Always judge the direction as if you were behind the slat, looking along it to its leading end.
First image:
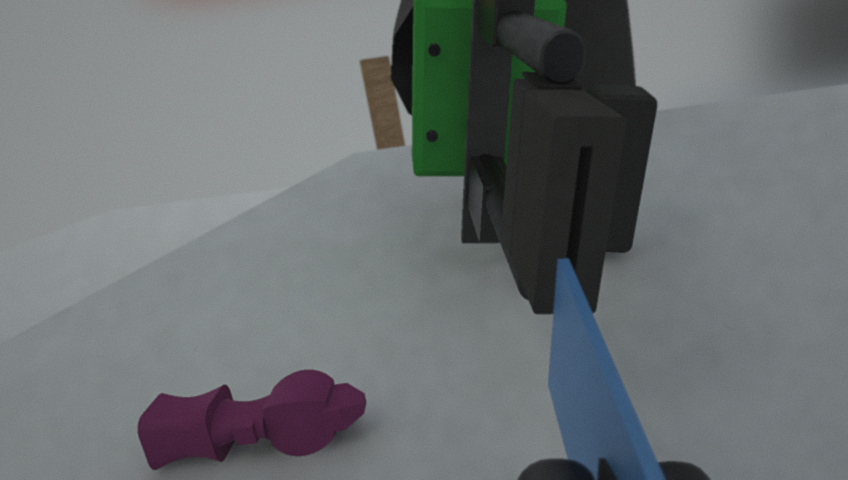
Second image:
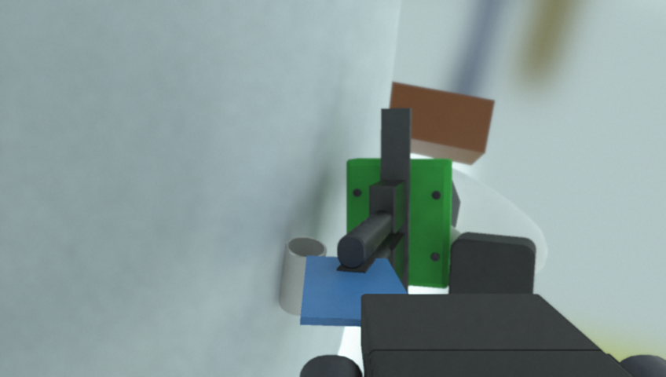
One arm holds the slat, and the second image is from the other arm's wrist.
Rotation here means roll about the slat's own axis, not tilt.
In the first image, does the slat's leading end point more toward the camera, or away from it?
away

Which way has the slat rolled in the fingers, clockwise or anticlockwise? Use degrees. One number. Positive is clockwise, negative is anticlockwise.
-2.7

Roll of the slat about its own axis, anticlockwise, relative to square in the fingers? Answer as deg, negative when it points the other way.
2.7

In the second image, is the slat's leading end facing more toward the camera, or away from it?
toward
